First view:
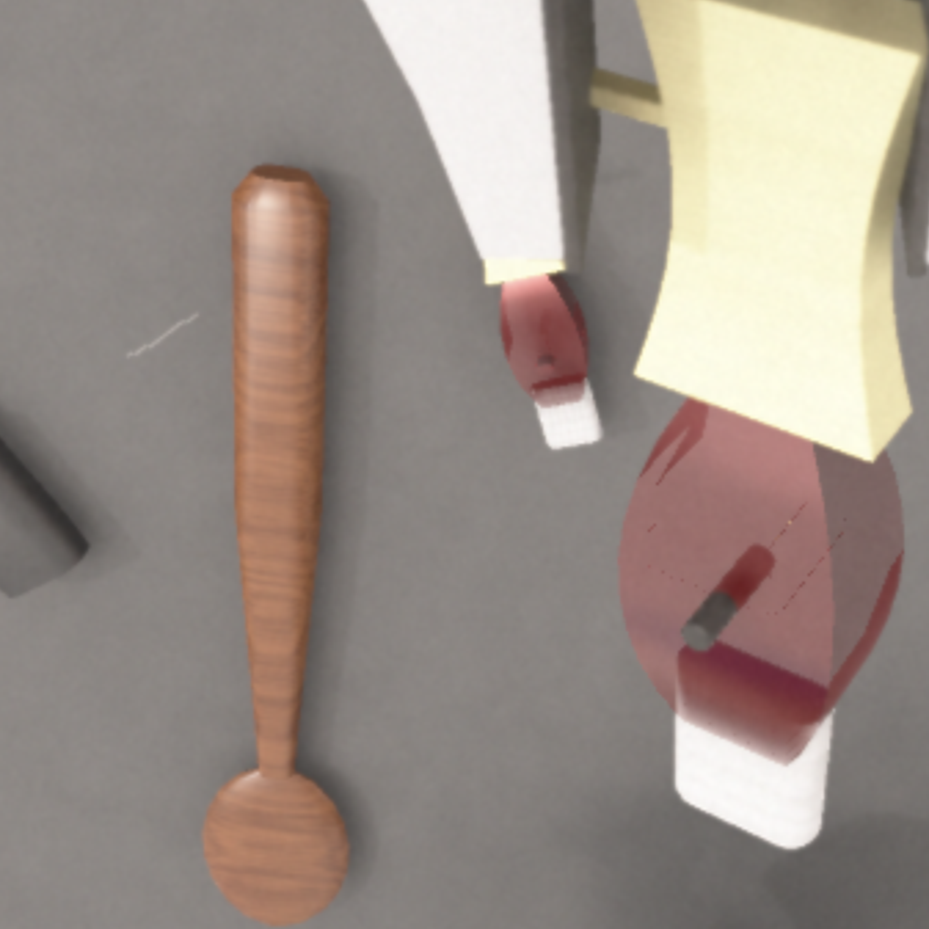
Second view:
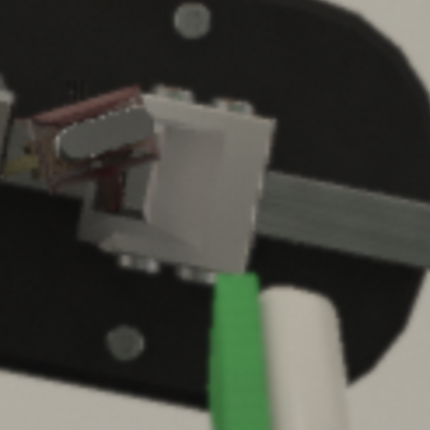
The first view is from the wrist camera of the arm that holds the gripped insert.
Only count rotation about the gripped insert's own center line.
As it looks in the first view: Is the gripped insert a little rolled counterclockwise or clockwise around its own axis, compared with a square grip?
Clockwise

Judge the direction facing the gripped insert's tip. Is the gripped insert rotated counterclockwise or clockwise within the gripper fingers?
Counterclockwise

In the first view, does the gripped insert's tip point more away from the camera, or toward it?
Away
